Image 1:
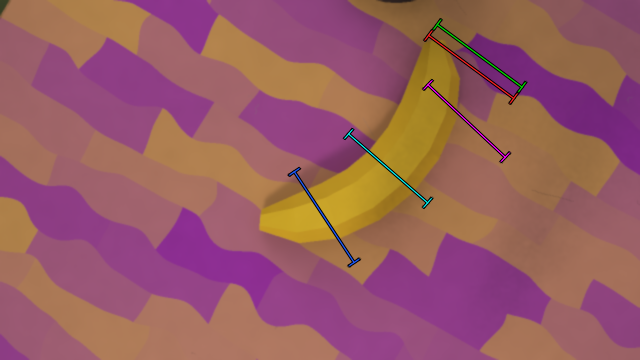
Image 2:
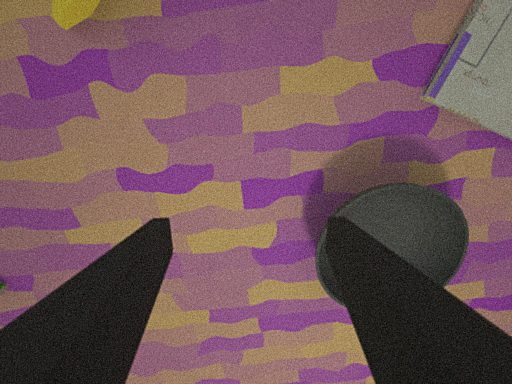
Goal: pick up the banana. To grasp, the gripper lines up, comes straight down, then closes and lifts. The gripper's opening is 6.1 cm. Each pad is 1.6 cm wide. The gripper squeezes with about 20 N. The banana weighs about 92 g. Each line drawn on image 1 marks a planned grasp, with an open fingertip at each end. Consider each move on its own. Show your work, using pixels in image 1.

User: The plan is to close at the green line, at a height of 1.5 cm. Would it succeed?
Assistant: Open fingertips: [437, 24] and [521, 87]
Way in: clear.
Between the pads: nothing. They close 0.2 cm short of it.
Answer: No

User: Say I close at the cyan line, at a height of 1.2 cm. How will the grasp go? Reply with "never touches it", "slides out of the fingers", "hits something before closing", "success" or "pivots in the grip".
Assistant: Open fingertips: [348, 133] and [427, 202]
Way in: clear.
The fingers overlap it by 1.9 cm from their tips.
Width at the pads: 3.5 cm
Once gripped, the pads press on it about 5° from head-on.
Weight: about 92 g
Center of mass: [381, 161], 0.7 cm horizontally from the middle of where it's gripped
The pads can hold that.
Answer: success
